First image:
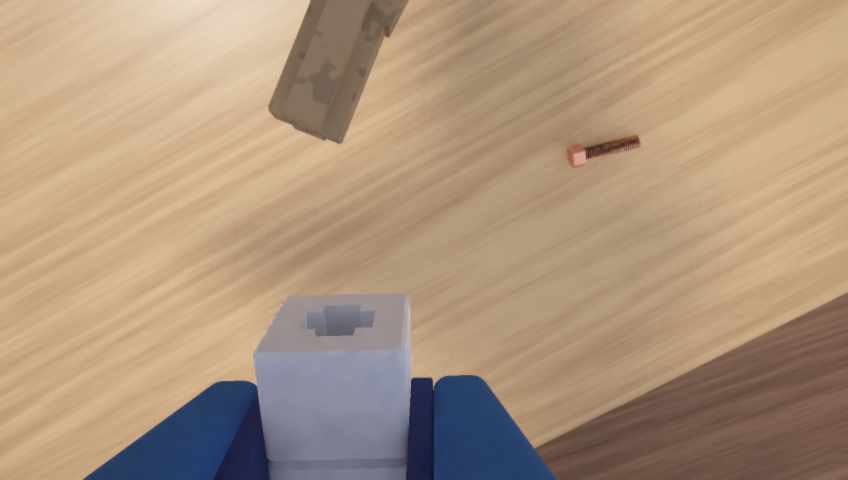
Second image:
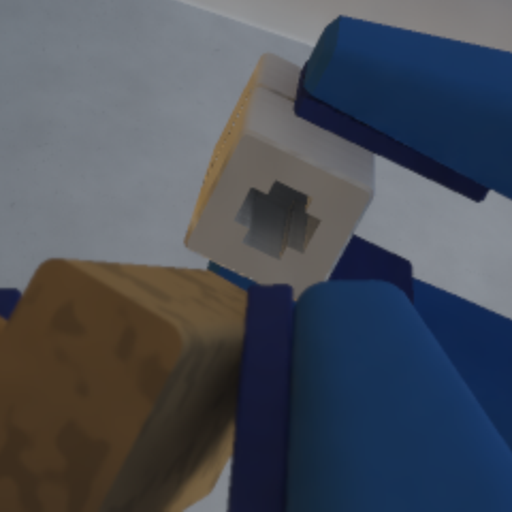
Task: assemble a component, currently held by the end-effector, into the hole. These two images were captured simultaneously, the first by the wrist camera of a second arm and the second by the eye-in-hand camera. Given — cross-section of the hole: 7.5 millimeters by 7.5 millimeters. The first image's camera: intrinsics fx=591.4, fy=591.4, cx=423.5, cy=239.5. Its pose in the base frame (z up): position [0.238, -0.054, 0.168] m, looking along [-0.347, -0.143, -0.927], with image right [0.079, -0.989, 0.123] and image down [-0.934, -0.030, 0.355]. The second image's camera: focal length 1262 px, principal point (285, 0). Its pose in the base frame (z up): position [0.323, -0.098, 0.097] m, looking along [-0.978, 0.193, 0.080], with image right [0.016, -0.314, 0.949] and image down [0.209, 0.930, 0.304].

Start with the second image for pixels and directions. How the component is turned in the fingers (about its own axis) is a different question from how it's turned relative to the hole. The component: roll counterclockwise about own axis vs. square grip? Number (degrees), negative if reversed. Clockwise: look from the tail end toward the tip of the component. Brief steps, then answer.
Across its tip, its midline runs from (270, 395) to (308, 322)
Square in the fingers, that would run from (290, 400) to (289, 317)
So it's rolled about 29° clockwise
Answer: -29

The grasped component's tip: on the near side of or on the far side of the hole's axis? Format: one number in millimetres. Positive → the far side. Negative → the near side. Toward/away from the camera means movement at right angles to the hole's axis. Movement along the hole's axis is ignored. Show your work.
The second image: tip at (289, 358), hole at (277, 220)
The first image: tip at (305, 128), hole at (338, 319)
Let g be the gap along the axis, d the offset away from the second image's camera, and s the offset to the right in the second image
s ≈ 3.0 mm
In the second image it looks 10.8 mm out along the axis: 0.45 g + 0.89 d - 0.02 s = 10.8
In the first image it looks 17.1 mm out along the axis: 0.91 g - 0.05 d - 0.41 s = 17.1
Solving: g = 20.3 mm, d = 2.0 mm
Answer: 2.0

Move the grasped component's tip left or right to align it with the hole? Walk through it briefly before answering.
Tip at (289, 358), hole at (277, 220)
Gap along the axis ≈ 20.3 mm
Pushed straight in, it lands at (305, 242)
Its miss has a component of 31.0 px right
Scale that way ≈ 10.29 px/mm
Offset = 31.0 / 10.29 = 3.0 mm
Answer: left

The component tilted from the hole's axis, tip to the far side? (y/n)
yes

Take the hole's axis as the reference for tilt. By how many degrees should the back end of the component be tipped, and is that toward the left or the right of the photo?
11°, toward the right.
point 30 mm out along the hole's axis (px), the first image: (312, 13)
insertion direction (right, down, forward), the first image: [0.03, 0.95, 0.30]
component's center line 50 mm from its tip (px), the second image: (80, 413)
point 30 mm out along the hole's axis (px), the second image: (243, 402)
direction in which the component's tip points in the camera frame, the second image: [0.19, 0.22, 0.96]
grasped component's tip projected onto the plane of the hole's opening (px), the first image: (324, 334)
